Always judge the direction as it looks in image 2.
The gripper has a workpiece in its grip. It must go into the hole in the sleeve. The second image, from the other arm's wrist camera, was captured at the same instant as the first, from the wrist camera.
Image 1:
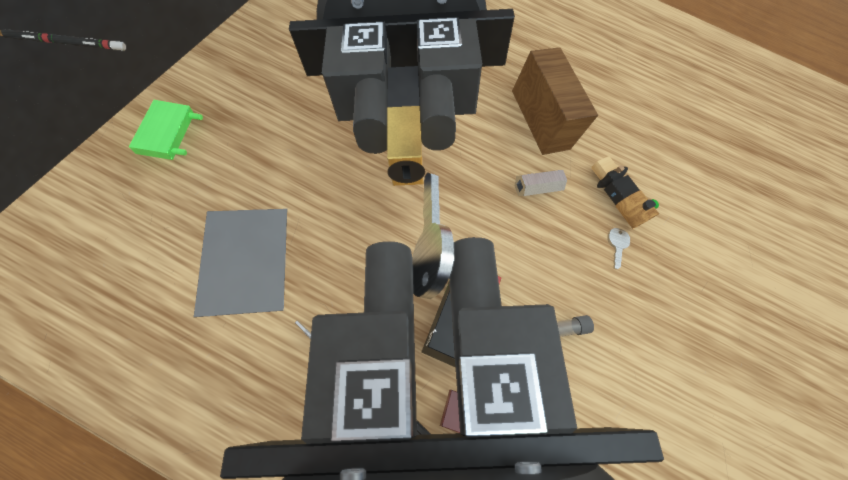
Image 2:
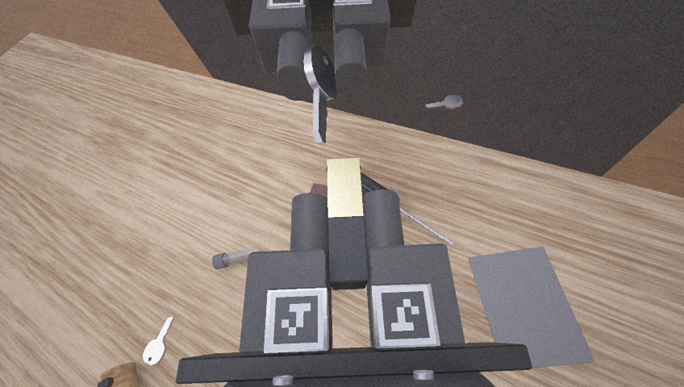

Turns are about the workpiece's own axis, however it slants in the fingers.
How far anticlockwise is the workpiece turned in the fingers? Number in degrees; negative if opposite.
27
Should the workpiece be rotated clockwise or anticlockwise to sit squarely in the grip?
Clockwise
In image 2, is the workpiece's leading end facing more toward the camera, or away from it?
Toward
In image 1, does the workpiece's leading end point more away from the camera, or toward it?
Away
